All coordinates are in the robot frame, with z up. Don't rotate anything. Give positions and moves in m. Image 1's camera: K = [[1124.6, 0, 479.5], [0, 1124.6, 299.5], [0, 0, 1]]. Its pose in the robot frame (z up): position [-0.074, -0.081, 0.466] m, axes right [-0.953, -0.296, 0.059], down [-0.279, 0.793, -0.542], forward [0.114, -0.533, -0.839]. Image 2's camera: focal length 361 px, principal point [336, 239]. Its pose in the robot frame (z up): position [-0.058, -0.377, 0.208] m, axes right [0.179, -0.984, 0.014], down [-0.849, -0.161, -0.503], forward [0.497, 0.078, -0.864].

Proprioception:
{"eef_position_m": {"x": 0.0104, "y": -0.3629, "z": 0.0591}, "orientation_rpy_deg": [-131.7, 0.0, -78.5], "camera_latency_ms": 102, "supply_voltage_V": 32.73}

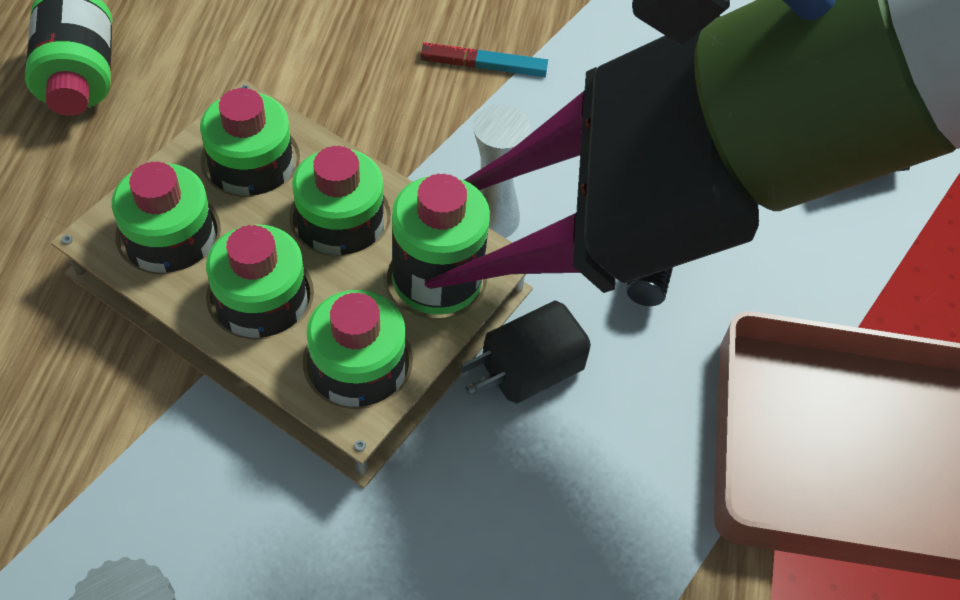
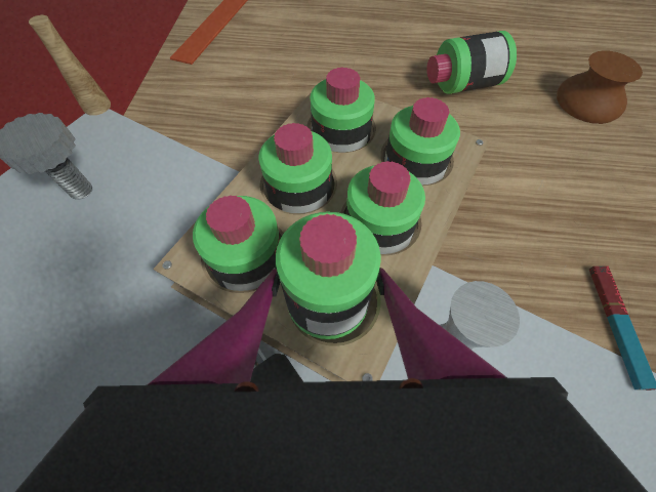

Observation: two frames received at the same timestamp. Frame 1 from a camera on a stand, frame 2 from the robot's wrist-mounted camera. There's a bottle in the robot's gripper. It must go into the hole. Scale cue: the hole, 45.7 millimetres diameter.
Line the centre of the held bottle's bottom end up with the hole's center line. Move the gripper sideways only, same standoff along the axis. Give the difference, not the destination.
{"x": 0.0019, "y": -0.0031, "z": 0.0000}
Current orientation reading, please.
[-131.7, 0.0, -78.5]
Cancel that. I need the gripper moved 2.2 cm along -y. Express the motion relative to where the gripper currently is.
{"x": 0.0000, "y": -0.0220, "z": 0.0000}
